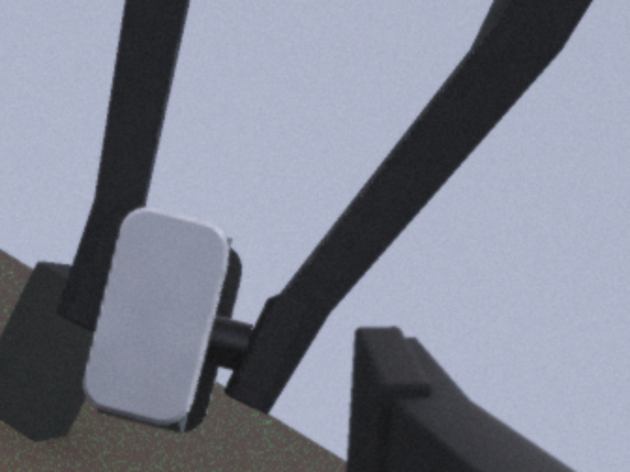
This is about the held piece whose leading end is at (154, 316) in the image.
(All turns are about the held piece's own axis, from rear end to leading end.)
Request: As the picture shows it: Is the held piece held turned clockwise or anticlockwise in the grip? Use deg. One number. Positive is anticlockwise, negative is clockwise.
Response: 11
